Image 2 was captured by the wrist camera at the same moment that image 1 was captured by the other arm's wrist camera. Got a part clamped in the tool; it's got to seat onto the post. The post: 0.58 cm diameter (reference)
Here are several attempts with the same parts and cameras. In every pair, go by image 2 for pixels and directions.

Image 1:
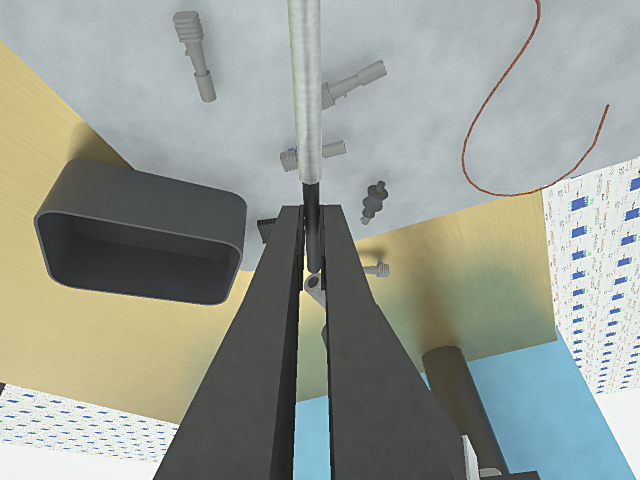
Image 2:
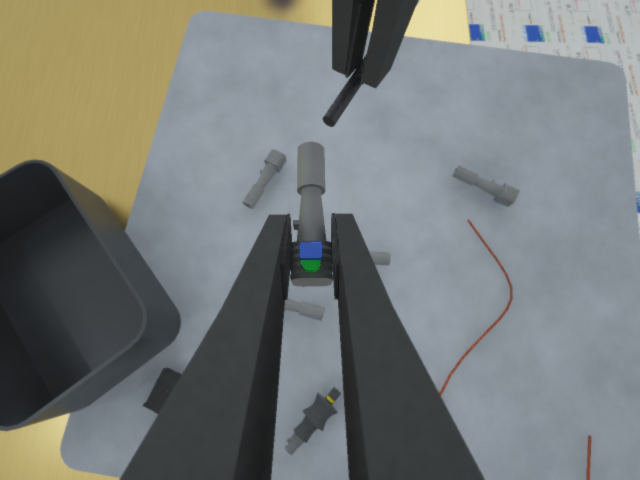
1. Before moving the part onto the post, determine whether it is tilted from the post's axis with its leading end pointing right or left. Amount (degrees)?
left, 28.5°
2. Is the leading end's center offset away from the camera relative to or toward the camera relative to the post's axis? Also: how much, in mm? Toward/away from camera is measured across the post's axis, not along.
away, 3 mm
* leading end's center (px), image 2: [310, 149]
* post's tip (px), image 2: [328, 121]

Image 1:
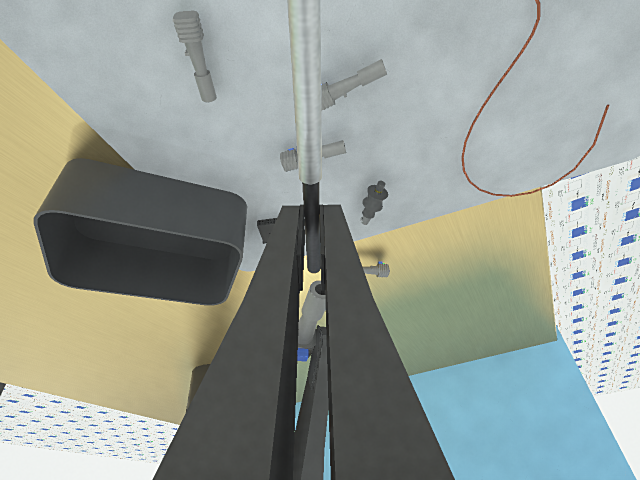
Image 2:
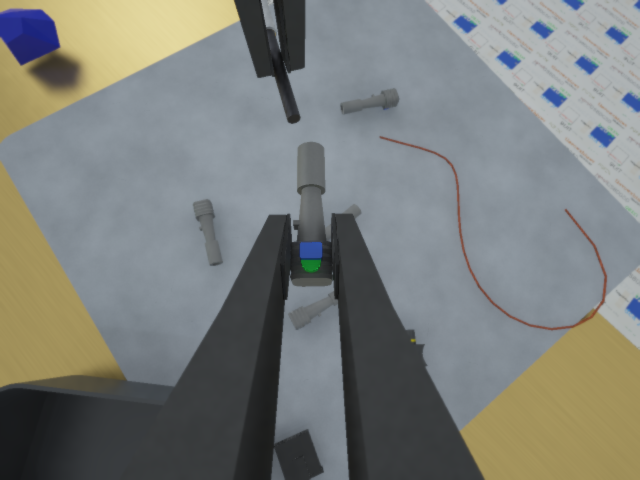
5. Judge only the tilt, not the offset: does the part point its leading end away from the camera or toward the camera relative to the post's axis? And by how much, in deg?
away, 2.8°
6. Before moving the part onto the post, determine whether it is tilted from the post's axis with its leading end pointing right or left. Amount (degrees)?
right, 14.2°
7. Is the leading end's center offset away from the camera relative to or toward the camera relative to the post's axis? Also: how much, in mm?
away, 1 mm
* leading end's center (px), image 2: [310, 149]
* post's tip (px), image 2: [294, 119]

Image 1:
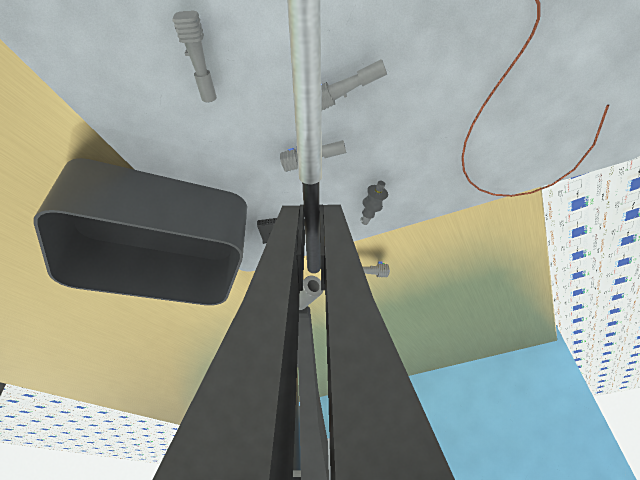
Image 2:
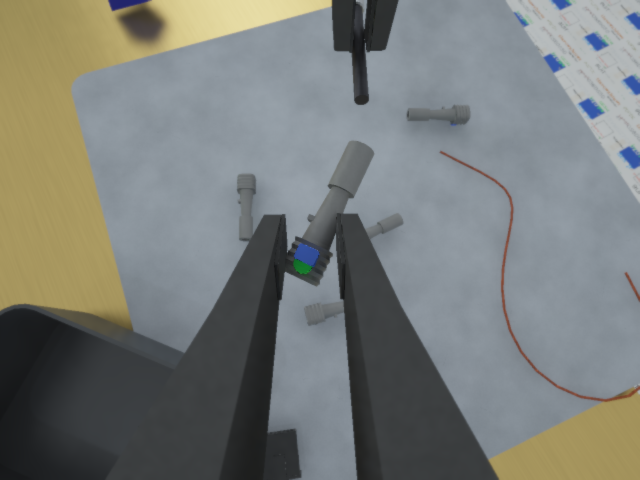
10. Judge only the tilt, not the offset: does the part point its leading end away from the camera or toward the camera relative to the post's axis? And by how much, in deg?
toward, 8.1°
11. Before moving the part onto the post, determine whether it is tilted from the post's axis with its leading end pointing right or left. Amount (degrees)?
right, 27.6°
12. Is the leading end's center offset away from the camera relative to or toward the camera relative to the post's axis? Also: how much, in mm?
away, 4 mm
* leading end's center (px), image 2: [361, 148]
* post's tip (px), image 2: [361, 100]

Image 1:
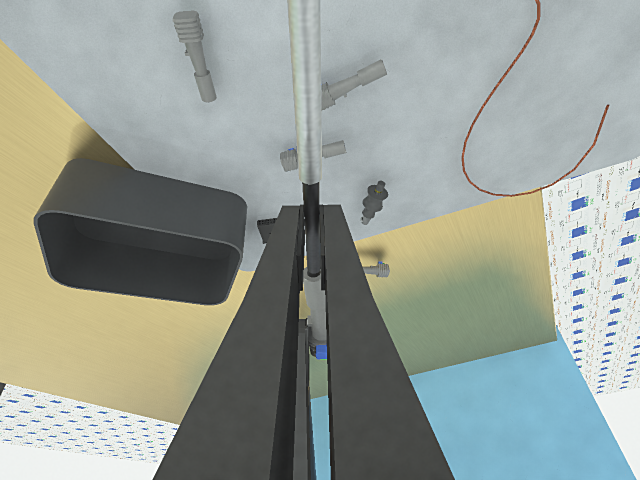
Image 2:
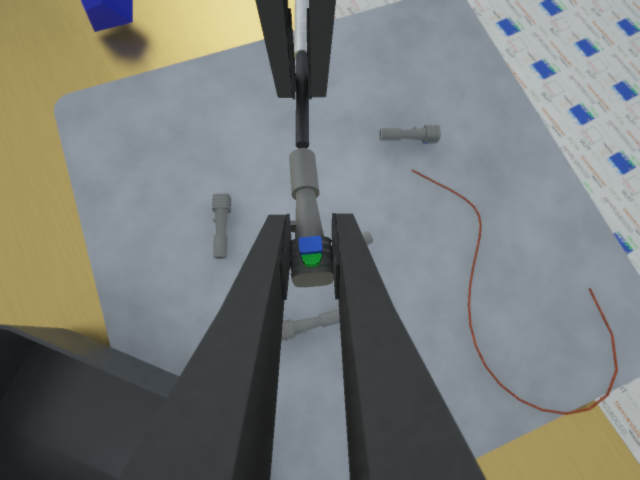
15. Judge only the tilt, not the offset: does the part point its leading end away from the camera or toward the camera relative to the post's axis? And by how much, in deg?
away, 8.0°
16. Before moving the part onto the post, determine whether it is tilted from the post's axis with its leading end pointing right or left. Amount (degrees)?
left, 4.2°
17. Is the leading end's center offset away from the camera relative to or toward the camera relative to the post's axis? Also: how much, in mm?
away, 1 mm
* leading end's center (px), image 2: [302, 156]
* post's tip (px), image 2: [302, 145]

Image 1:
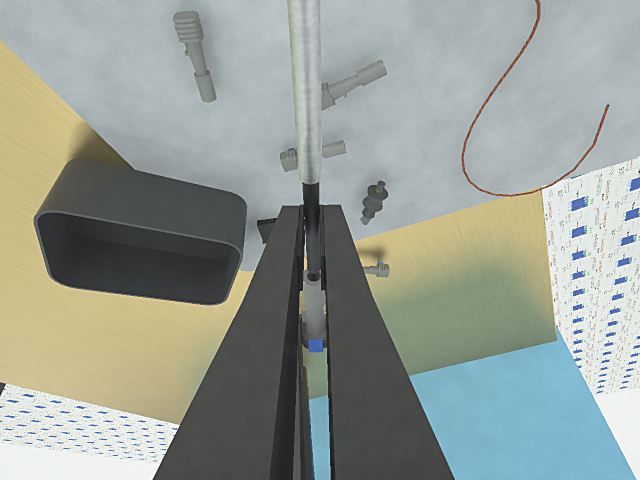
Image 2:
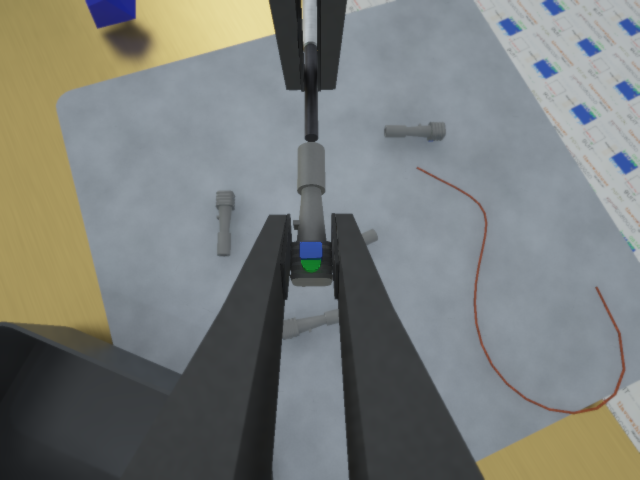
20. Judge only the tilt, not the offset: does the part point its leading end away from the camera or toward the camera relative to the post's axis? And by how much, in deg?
away, 0.1°
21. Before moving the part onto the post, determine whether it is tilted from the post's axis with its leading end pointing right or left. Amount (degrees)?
right, 0.1°
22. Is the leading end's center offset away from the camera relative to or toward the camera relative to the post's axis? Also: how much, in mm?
0 mm
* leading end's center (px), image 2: [311, 149]
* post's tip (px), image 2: [311, 138]

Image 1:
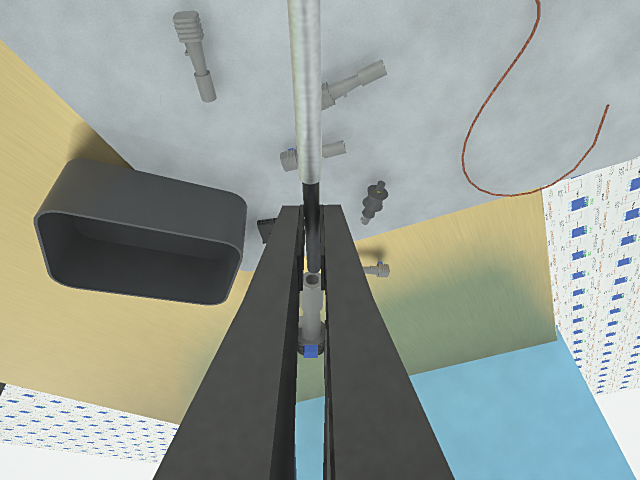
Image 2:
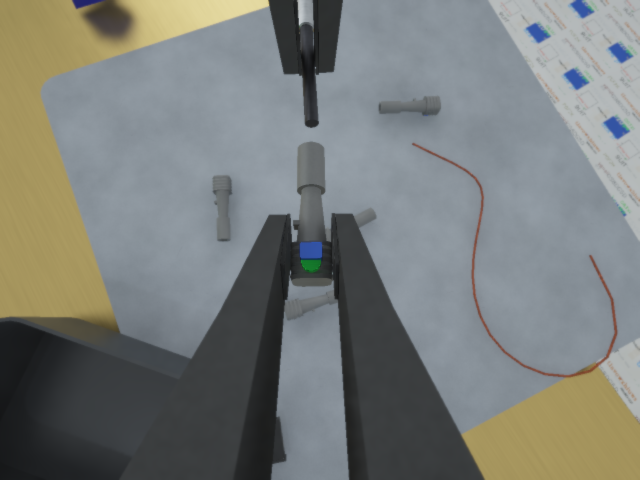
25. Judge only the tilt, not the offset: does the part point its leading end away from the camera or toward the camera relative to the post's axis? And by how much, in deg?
away, 3.7°
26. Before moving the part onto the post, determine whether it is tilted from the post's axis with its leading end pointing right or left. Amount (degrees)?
right, 2.5°
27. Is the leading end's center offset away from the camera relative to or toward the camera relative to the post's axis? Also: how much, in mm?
away, 2 mm
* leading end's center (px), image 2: [310, 149]
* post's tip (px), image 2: [311, 123]
